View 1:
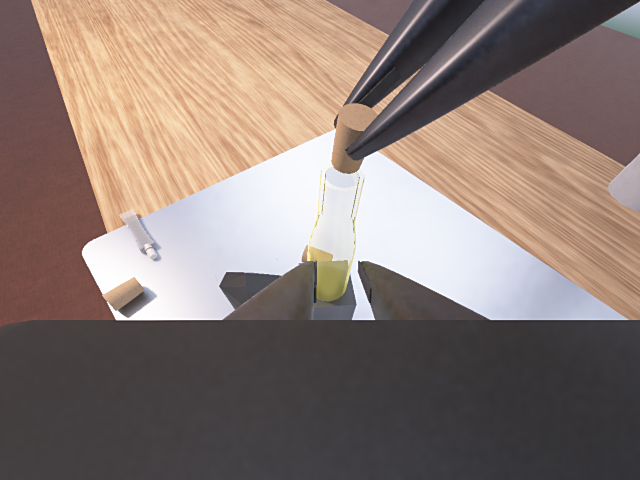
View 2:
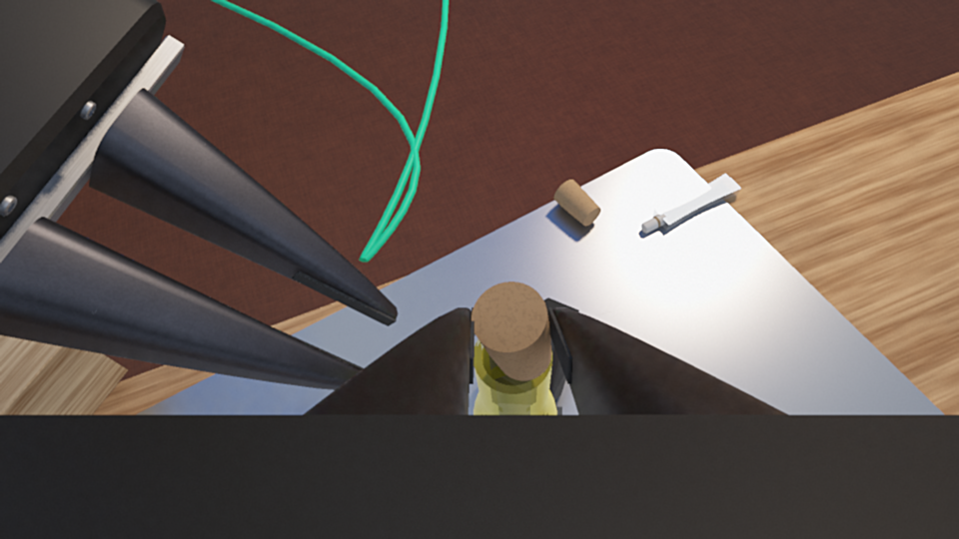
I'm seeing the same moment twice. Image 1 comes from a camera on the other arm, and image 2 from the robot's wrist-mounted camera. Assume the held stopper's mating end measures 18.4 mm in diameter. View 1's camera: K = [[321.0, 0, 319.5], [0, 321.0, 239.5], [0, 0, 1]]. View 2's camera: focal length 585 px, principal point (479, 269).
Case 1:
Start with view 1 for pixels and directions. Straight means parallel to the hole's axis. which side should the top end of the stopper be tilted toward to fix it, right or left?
left
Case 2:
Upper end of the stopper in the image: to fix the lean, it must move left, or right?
left
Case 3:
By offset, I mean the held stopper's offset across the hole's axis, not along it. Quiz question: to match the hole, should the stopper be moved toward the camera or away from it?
Toward it
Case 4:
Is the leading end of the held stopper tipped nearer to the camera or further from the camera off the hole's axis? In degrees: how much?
further, 6°
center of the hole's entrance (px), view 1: (342, 175)
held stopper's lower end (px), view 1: (345, 162)
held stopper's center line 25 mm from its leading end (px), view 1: (356, 125)
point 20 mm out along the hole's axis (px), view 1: (347, 145)
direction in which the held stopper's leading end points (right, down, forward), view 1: [-0.14, 0.51, 0.85]
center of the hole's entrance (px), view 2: (512, 355)
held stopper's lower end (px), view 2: (524, 354)
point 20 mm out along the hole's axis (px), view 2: (511, 328)
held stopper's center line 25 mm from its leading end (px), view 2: (511, 322)
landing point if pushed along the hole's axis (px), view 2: (524, 361)
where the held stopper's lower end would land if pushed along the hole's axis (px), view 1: (344, 171)
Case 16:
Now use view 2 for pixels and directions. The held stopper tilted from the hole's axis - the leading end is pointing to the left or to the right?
right
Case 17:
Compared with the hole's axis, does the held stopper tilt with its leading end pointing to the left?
no
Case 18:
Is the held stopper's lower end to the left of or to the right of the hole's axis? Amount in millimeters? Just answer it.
right, 3.6 mm
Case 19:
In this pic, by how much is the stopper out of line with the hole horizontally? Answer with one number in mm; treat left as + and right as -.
-3.6 mm
